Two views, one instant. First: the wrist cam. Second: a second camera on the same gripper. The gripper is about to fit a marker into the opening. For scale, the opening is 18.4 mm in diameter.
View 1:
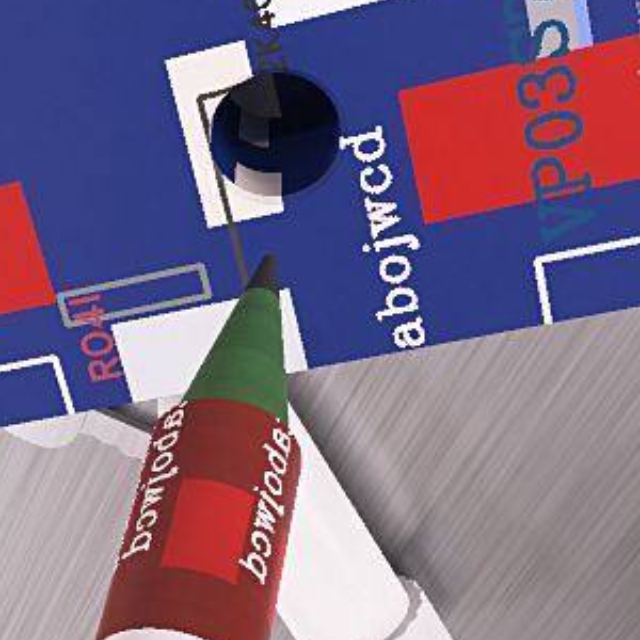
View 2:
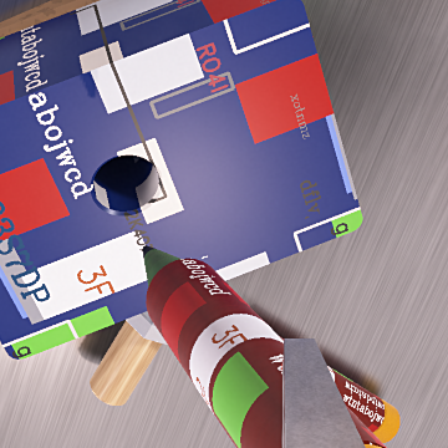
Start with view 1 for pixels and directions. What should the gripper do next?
Tilt the marker's tail end 7 degrees right and 18 degrees to the near side, pivoting on its leading end. Shift the marker 4.3 mm to the near side. Then slide it straight in.
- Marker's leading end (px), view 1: (269, 259)
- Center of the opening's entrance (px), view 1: (274, 137)
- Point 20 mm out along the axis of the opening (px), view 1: (273, 185)
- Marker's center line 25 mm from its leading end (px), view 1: (237, 401)
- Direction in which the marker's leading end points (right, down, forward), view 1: [0.29, -0.68, 0.67]
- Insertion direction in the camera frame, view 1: [0.19, -0.44, 0.88]
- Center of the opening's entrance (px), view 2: (126, 185)
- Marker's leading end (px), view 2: (145, 248)
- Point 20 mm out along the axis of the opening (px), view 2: (137, 227)
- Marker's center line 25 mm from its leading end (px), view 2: (174, 283)
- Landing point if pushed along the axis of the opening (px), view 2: (125, 172)
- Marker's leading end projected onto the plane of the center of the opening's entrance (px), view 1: (272, 166)

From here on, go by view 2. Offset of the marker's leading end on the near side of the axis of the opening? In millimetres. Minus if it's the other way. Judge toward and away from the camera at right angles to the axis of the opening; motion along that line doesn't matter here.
4.2

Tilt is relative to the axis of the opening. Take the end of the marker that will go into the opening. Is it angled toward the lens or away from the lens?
Away from the lens

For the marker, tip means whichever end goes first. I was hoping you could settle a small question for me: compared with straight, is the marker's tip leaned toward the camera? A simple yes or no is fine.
No
